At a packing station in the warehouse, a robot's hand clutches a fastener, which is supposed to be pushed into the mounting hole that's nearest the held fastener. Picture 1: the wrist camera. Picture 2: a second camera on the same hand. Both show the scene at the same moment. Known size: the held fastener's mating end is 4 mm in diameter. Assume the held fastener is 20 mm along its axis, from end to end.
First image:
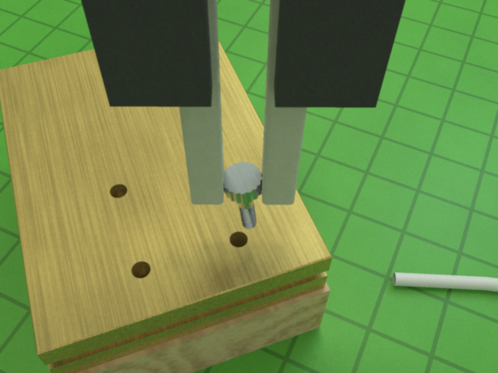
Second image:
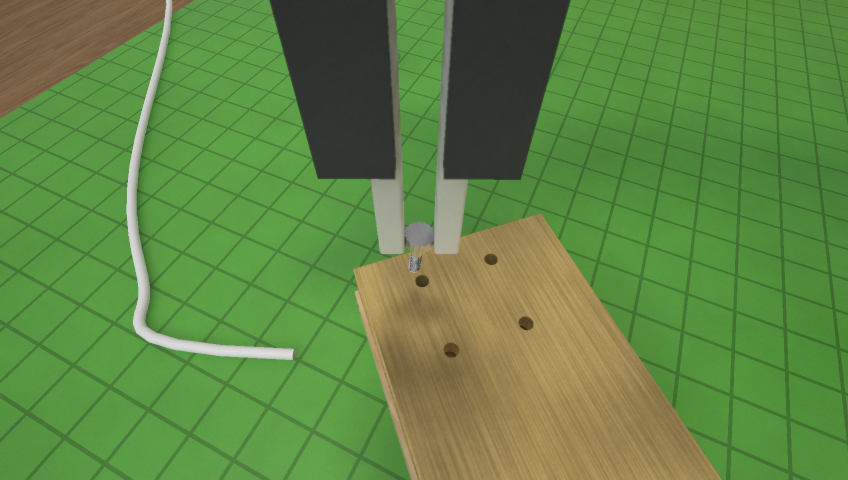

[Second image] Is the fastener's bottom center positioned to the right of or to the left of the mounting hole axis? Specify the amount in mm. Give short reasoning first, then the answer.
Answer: Bottom at (414, 267), mounting hole at (422, 281)
Gap along the axis ≈ 8.6 mm
Pushed straight in, it lands at (414, 280)
Its miss has a component of 7.9 px to the left
Scale that way ≈ 2.77 px/mm
Offset = 7.9 / 2.77 = 2.9 mm
=> 2.9 mm left

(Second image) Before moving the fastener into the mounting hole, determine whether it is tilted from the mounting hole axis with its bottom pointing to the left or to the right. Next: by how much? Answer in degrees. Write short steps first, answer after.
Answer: Bottom at (414, 267)
10 mm back along its center line: (416, 251)
If it were straight, that would be at (413, 251)
The difference has a component of 3.1 px to the right
At about 3.07 px/mm, that's 3.1 / 3.07 = 1.0 mm
Its rear end leans asin(1.0 / 10) = 6° that way, so its bottom points to the left
=> 6 degrees left
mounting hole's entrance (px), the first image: (238, 239)
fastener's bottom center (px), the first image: (249, 223)
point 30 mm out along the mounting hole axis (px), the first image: (238, 172)
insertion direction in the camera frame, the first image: [-0.01, 0.60, 0.80]
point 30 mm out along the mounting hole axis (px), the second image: (422, 231)
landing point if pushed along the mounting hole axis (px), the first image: (249, 240)
